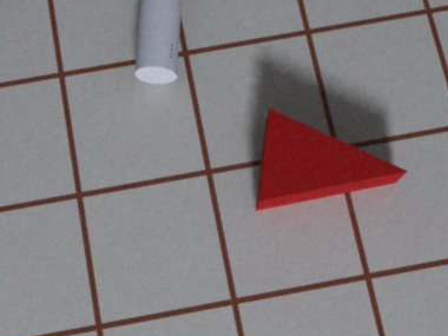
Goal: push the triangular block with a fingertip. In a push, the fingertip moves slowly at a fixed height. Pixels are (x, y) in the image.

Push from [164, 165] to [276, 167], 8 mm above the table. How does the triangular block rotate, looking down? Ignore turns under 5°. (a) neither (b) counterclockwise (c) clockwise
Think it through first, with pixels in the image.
In the image, it goes mostly right.
The center of mass is at [308, 166].
The push's line passes through the center of mass.
Pushing right, through the center of mass, slides it with almost no turn.
Answer: a
